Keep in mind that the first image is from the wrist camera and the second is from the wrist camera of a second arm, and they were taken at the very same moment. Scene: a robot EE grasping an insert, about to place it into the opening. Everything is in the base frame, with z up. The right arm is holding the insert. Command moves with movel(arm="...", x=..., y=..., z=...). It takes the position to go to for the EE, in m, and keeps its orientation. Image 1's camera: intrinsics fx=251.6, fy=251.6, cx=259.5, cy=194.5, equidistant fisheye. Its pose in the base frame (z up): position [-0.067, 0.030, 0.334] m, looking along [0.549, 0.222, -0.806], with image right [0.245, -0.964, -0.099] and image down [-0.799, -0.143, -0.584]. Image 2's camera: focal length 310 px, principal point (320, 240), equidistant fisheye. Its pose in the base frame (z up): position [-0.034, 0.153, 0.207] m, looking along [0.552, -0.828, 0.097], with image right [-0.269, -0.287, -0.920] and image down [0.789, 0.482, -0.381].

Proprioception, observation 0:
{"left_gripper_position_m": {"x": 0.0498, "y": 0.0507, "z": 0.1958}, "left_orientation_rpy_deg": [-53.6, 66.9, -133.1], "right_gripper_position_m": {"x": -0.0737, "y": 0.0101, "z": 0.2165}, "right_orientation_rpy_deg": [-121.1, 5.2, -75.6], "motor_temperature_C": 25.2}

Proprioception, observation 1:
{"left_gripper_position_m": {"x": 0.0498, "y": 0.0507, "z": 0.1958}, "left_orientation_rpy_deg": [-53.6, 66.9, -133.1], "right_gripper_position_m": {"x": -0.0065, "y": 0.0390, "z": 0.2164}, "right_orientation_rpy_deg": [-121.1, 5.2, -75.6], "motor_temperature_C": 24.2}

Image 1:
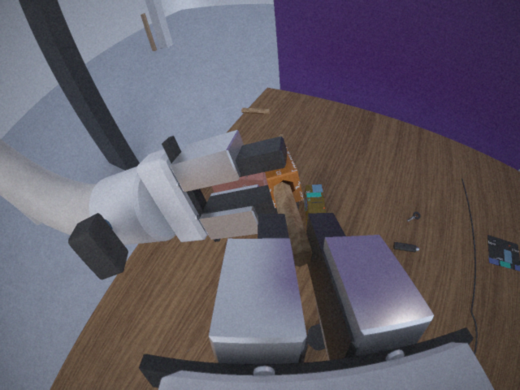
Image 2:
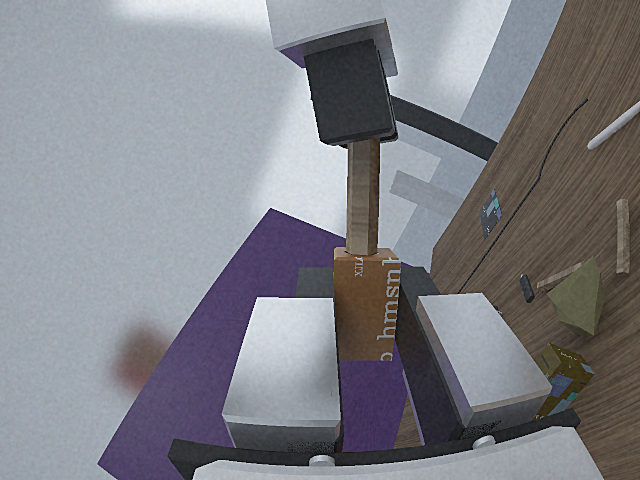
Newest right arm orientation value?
[-121.1, 5.2, -75.6]
